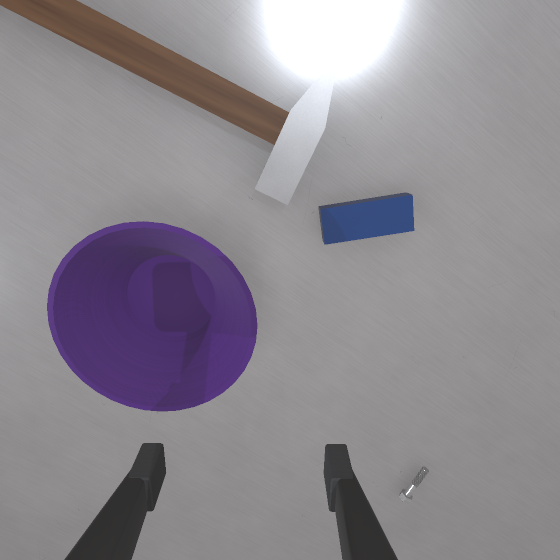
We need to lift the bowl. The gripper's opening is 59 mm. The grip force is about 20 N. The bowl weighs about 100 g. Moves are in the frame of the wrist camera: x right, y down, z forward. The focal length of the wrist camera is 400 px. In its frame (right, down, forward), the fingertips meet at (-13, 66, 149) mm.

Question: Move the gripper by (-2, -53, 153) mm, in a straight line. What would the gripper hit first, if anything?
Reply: The bowl

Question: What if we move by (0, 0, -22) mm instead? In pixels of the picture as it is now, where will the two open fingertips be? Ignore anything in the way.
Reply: (145, 489) and (331, 490)

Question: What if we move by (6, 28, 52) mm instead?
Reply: (207, 468) and (325, 468)
